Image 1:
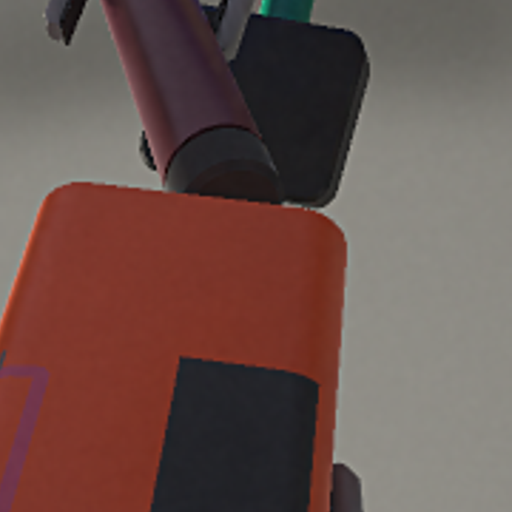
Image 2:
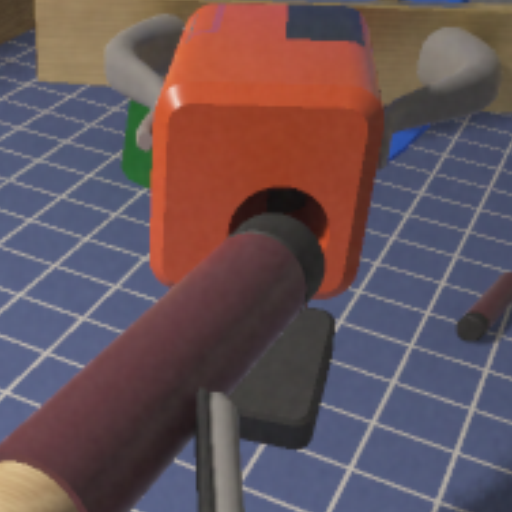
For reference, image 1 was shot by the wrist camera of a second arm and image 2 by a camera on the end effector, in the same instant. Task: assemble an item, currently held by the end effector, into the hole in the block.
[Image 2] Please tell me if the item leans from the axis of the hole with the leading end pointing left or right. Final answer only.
right

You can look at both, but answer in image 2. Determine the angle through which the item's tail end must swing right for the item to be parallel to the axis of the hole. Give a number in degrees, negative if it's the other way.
20

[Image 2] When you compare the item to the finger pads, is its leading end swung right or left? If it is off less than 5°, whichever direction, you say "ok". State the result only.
right

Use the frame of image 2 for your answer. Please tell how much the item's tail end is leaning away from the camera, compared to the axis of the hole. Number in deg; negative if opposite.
-3

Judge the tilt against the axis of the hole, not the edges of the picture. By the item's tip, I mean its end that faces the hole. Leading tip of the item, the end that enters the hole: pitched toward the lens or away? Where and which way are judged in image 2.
Away

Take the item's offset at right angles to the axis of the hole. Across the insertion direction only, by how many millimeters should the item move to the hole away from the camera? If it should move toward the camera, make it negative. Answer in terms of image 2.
+3.9 mm
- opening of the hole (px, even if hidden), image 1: (219, 277)
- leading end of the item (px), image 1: (231, 213)
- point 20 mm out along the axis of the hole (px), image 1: (237, 173)
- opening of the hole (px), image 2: (277, 234)
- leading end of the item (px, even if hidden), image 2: (278, 259)
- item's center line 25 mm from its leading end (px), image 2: (204, 335)
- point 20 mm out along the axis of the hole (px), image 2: (274, 293)
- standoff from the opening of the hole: 17.1 mm
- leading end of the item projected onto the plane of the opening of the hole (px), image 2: (280, 210)
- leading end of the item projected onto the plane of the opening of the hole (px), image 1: (216, 302)
